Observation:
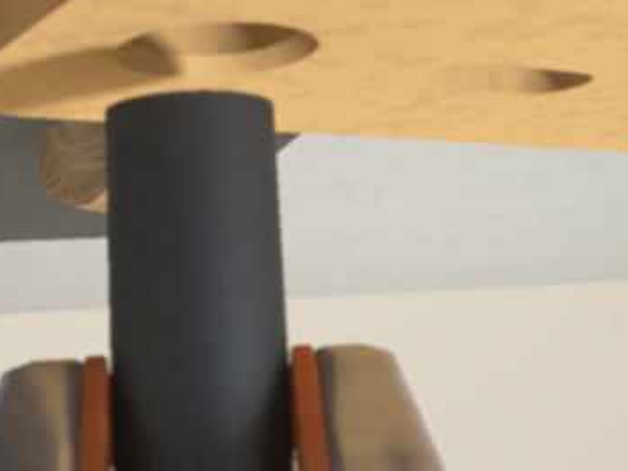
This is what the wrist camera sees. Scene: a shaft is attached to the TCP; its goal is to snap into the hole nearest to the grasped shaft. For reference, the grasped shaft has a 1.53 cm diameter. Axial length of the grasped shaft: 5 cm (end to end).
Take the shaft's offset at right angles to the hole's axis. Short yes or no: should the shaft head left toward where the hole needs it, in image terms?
No
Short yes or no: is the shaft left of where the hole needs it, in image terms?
Yes
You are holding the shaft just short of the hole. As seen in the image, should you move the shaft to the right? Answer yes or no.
Yes
